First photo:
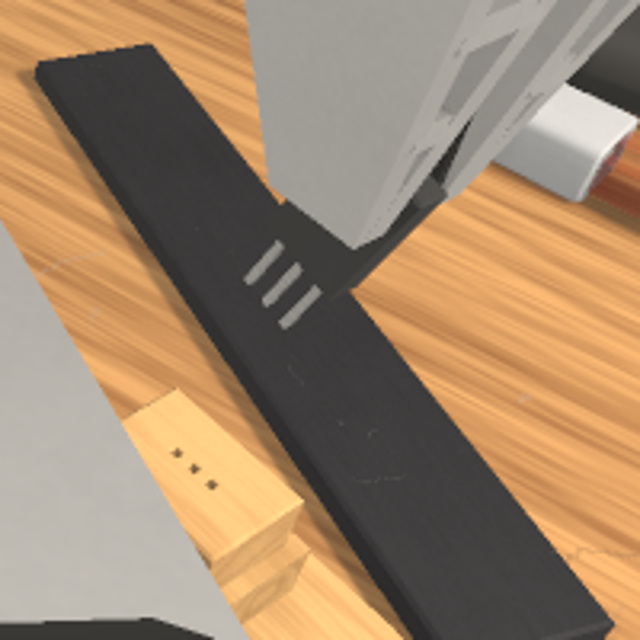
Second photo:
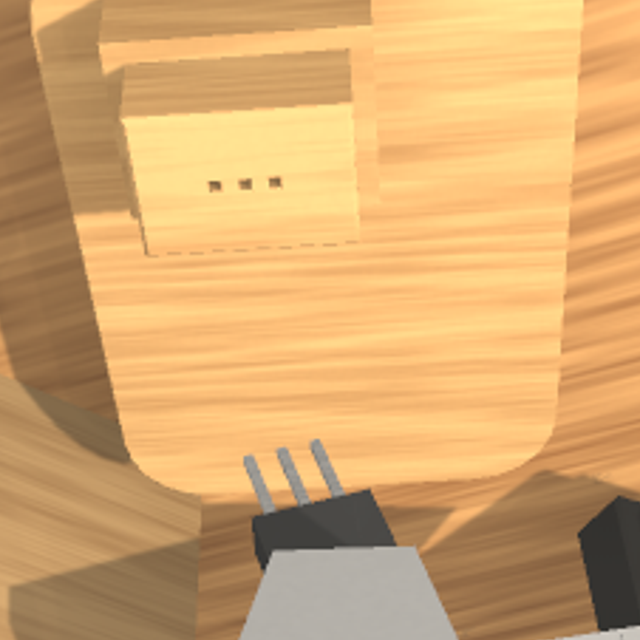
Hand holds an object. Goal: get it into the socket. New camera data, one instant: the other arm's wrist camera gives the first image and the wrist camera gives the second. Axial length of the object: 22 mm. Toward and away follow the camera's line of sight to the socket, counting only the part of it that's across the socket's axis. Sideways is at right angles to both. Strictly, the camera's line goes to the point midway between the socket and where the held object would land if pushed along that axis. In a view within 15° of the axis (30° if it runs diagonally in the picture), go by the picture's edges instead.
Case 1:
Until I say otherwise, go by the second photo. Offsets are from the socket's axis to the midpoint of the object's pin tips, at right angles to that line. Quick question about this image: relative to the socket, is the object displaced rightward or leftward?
It's displaced rightward.

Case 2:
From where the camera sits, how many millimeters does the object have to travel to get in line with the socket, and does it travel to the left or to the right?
3.1 mm, to the left

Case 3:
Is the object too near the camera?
No

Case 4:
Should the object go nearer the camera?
Yes

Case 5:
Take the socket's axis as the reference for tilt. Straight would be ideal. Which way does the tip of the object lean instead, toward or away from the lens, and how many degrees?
Away from the lens, 5°

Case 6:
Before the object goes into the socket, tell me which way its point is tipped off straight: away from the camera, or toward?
Away

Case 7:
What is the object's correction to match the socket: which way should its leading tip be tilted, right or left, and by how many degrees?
Right, 16 degrees

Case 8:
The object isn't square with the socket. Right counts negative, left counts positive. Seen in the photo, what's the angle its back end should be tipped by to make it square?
16°

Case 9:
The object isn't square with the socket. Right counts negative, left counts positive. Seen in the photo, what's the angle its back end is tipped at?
-16°
